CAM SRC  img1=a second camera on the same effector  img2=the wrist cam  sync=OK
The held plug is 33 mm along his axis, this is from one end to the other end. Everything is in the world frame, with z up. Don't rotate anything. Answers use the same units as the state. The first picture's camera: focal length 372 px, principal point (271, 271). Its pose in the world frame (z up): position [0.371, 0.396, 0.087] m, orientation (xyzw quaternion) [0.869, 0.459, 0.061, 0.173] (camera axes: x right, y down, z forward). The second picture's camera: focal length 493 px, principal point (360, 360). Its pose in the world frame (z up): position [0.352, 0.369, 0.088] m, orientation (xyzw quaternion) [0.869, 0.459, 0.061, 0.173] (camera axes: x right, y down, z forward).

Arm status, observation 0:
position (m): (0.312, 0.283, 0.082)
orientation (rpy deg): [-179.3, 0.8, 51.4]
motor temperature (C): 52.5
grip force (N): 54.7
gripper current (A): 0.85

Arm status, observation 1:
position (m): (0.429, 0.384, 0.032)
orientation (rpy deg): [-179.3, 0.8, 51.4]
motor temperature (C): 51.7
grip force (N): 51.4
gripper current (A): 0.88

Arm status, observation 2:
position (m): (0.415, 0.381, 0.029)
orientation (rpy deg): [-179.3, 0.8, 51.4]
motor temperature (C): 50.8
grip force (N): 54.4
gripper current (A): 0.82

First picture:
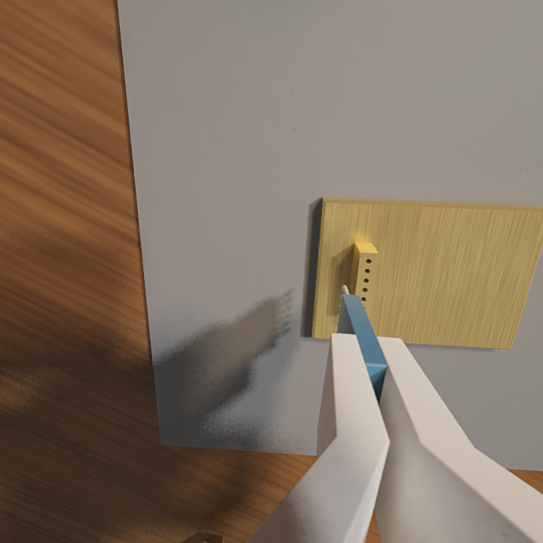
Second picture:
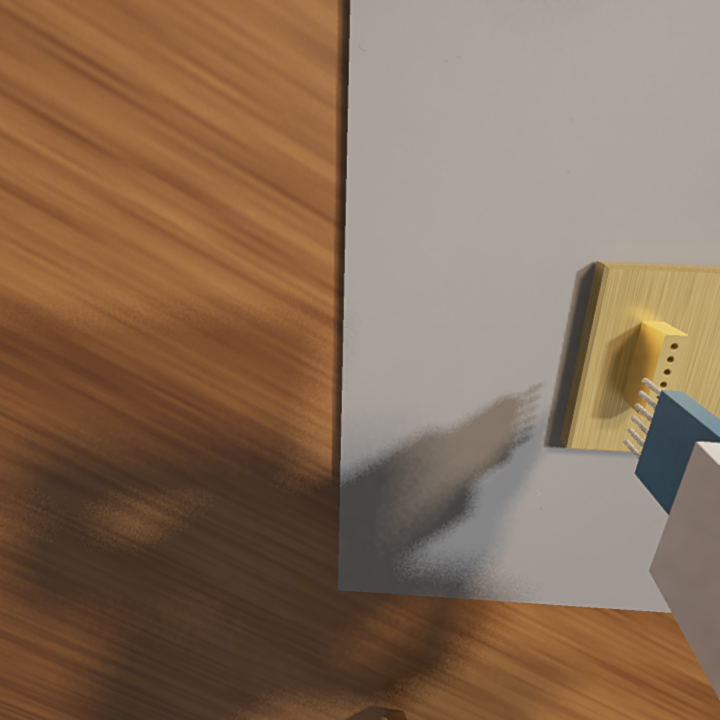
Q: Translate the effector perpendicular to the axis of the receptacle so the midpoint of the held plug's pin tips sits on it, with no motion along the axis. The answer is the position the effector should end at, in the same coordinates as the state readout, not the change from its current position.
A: (0.414, 0.389, 0.029)

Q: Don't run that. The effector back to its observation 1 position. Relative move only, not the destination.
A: (0.014, 0.003, 0.003)
